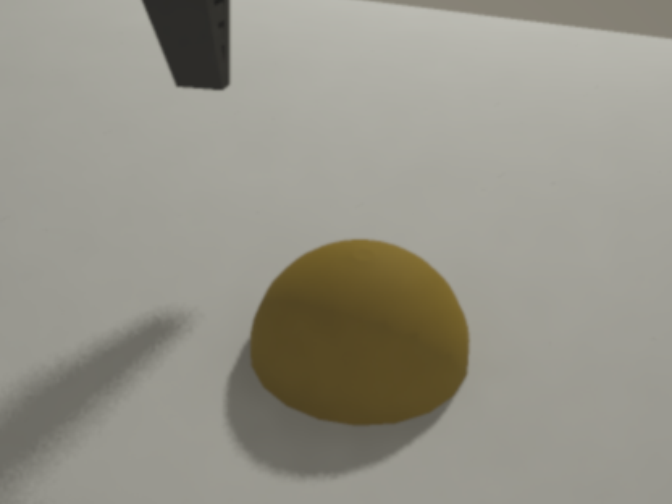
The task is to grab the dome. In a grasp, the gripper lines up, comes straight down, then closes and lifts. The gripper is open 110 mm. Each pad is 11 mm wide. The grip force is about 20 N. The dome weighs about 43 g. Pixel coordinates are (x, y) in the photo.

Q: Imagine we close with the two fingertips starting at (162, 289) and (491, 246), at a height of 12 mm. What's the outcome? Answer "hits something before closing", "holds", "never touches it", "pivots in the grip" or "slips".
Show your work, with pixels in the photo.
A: Way in: clear.
The fingers overlap it by 11 mm from their tips.
They meet a corner or a slope.
That's too steep for friction to hold.
Answer: slips
